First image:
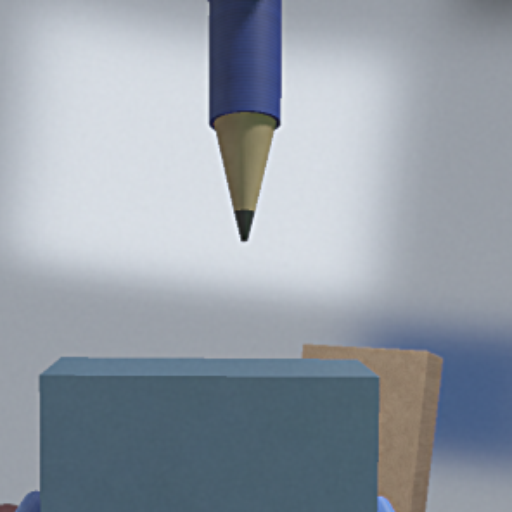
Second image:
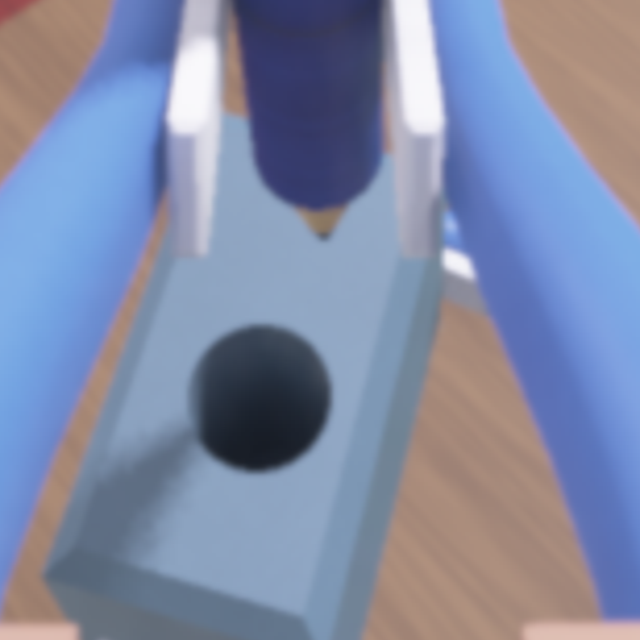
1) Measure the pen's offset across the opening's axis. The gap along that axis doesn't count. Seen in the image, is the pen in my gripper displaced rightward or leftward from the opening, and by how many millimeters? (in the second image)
Rightward, 7.1 mm

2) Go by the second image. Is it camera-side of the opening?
No.
